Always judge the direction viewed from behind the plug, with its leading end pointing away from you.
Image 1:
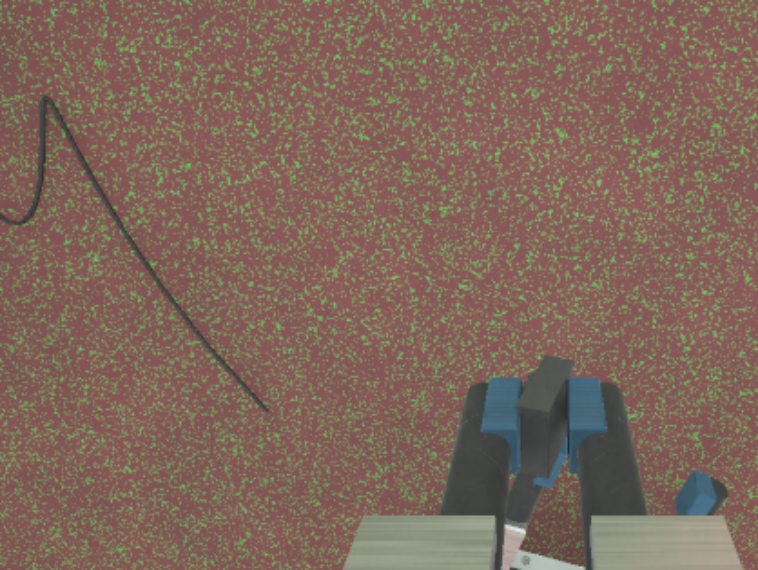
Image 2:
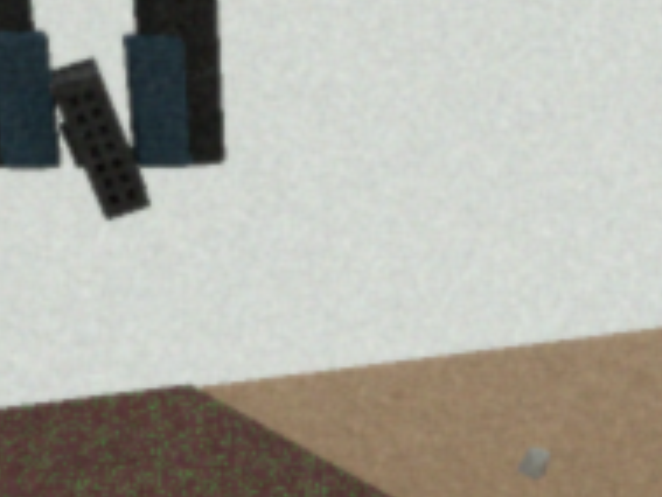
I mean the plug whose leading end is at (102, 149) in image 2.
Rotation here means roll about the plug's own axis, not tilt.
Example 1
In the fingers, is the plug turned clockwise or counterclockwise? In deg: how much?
18 deg clockwise
